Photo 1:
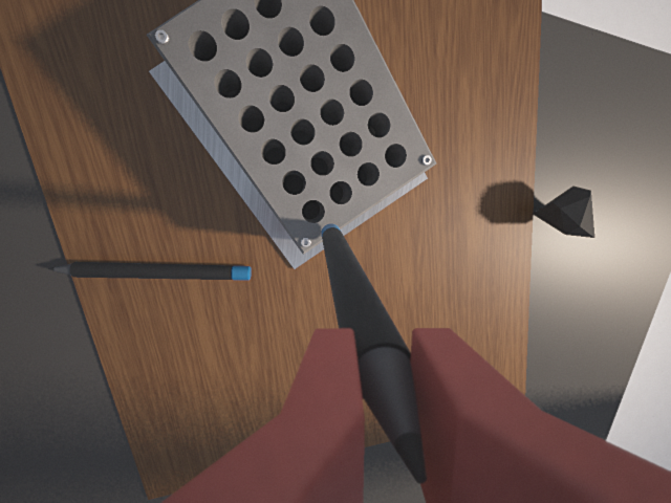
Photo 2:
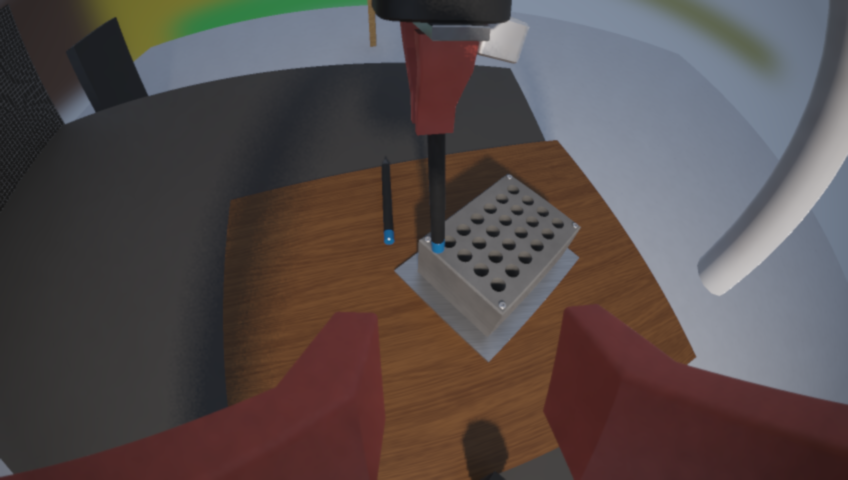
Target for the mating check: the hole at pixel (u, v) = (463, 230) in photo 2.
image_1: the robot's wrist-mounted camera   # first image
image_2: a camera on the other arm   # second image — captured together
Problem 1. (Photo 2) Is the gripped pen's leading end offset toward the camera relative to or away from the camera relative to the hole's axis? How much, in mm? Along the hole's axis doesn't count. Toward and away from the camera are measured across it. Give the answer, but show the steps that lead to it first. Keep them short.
Bottom at (438, 248), hole at (463, 230)
Gap along the axis ≈ 5.5 mm
Pushed straight in, it lands at (437, 252)
Its miss has a component of 26.6 px toward the camera
Scale that way ≈ 0.95 px/mm
Offset = 26.6 / 0.95 = 28.0 mm
So: toward, 28.0 mm
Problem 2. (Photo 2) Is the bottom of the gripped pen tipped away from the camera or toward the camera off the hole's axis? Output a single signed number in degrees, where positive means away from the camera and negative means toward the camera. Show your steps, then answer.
Bottom at (438, 248)
50 mm back along its center line: (437, 206)
If it were straight, that would be at (442, 209)
The difference has a component of 2.6 px away from the camera
At about 1.08 px/mm, that's 2.6 / 1.08 = 2.4 mm
Its top leans asin(2.4 / 50) = 3° that way, so its bottom points toward the camera
So: -3
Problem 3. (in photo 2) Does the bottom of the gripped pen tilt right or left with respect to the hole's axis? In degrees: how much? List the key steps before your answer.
Bottom at (438, 248)
50 mm back along its center line: (437, 206)
If it were straight, that would be at (442, 209)
The difference has a component of 5.9 px left
At about 1.42 px/mm, that's 5.9 / 1.42 = 4.2 mm
Its top leans asin(4.2 / 50) = 5° that way, so its bottom points right
So: right, 5°
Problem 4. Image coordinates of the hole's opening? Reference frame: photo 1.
(294, 182)
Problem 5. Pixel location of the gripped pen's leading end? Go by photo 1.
(330, 233)
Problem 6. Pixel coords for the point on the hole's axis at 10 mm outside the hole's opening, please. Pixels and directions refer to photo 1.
(294, 181)
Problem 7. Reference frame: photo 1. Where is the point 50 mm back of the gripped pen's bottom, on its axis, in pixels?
(339, 257)
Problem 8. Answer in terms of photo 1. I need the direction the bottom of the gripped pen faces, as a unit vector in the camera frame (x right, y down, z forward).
[-0.08, -0.27, 0.96]
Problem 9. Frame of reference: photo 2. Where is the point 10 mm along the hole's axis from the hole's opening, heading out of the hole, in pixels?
(465, 223)
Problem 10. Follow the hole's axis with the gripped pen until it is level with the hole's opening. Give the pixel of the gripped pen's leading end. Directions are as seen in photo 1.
(329, 231)
